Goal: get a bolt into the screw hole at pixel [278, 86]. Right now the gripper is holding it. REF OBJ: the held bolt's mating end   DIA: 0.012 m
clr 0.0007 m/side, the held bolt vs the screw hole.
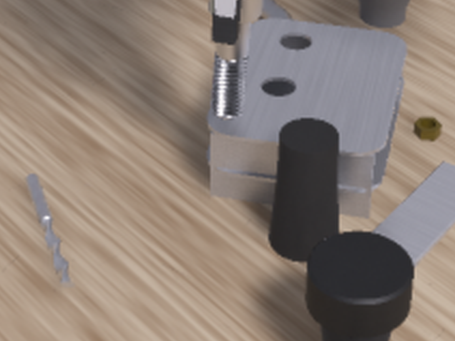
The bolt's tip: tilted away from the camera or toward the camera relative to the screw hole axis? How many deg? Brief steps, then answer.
Tip at [226, 110]
20 mm back along its center line: [230, 63]
If it were straight, that would be at [227, 62]
The difference has a component of 0.3 px toward the camera
At about 1.51 px/mm, that's 0.3 / 1.51 = 0.2 mm
Its top leans asin(0.2 / 20) = 1° that way, so its tip points away from the camera
Final answer: away, 1°
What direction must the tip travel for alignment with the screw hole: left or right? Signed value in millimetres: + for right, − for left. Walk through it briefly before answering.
Tip at [226, 110], screw hole at [278, 86]
Gap along the axis ≈ 5.3 mm
Pushed straight in, it lands at [226, 122]
Its miss has a component of 51.1 px left
Scale that way ≈ 2.69 px/mm
Offset = 51.1 / 2.69 = 19.0 mm
Final answer: 19.0
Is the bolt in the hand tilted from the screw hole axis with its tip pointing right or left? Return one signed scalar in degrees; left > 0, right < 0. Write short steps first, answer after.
Tip at [226, 110]
20 mm back along its center line: [230, 63]
If it were straight, that would be at [227, 62]
The difference has a component of 3.4 px right
At about 2.84 px/mm, that's 3.4 / 2.84 = 1.2 mm
Its top leans asin(1.2 / 20) = 3° that way, so its tip points left
Final answer: 3
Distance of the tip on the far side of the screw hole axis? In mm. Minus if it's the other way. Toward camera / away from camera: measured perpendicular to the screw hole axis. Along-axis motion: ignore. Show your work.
Tip at [226, 110], screw hole at [278, 86]
Gap along the axis ≈ 5.3 mm
Pushed straight in, it lands at [226, 122]
Its miss has a component of 36.7 px toward the camera
Scale that way ≈ 1.52 px/mm
Offset = 36.7 / 1.52 = 24.1 mm
Final answer: -24.1
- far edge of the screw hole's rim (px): [278, 76]
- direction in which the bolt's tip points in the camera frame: [-0.11, 0.90, 0.43]
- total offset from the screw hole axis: 30.7 mm
